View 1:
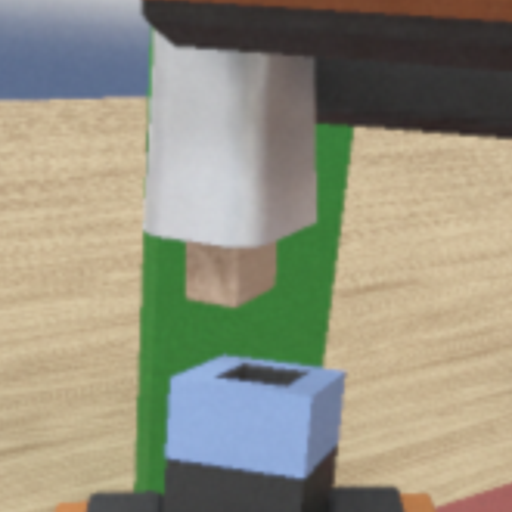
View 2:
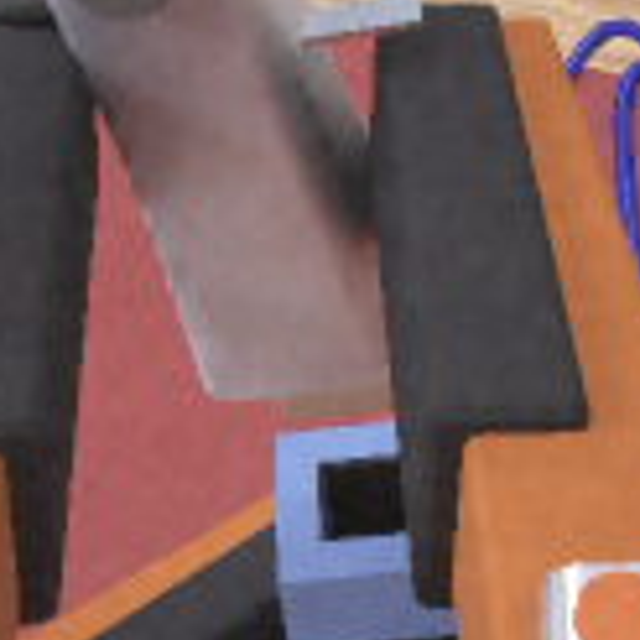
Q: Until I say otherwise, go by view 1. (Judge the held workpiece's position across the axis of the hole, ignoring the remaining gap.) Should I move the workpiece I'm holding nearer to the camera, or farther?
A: I should move it farther.
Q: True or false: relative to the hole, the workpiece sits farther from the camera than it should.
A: False
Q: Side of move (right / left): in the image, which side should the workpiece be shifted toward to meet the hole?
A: Right
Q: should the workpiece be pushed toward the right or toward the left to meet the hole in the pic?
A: toward the right
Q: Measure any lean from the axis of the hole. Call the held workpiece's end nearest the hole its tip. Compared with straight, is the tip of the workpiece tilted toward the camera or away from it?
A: The tip is tilted 11° away from the camera.
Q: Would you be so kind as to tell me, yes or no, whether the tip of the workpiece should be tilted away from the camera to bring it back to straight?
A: No
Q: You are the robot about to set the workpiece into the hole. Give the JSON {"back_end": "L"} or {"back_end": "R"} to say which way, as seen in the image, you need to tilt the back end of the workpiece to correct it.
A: {"back_end": "R"}
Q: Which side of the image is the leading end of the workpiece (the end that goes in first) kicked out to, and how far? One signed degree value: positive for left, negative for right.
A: -3°
